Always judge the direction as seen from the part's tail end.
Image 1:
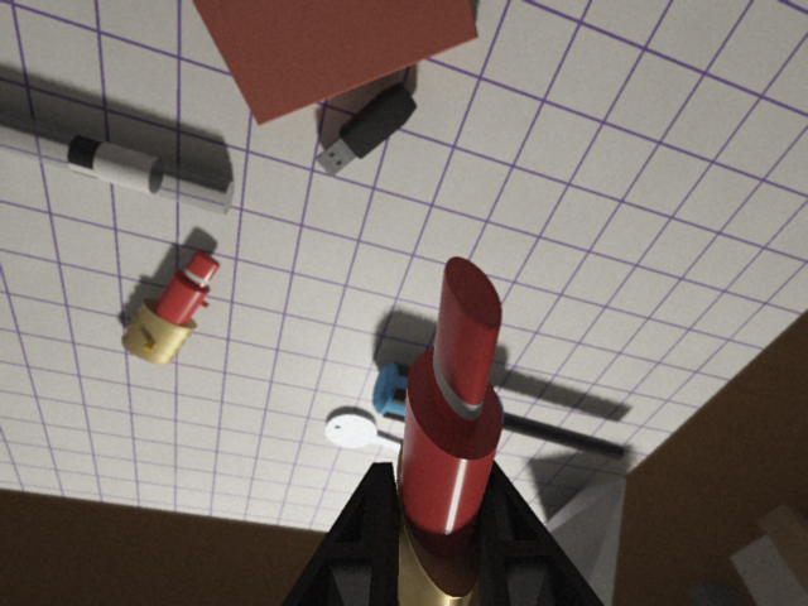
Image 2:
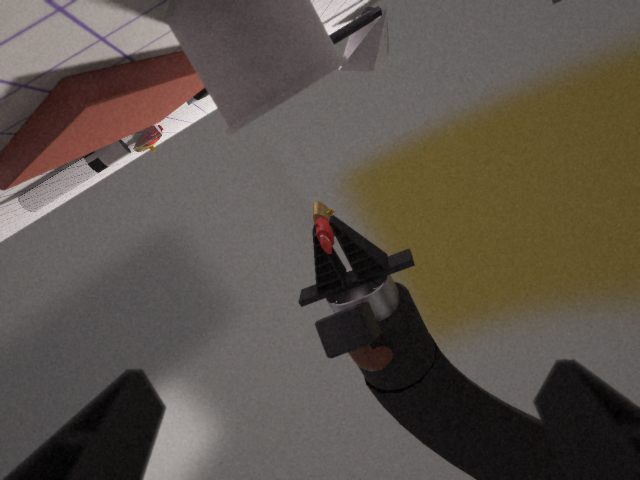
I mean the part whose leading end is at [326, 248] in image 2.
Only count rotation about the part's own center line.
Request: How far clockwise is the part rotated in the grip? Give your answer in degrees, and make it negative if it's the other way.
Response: 12

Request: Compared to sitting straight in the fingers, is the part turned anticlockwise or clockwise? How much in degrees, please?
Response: clockwise, 12 deg
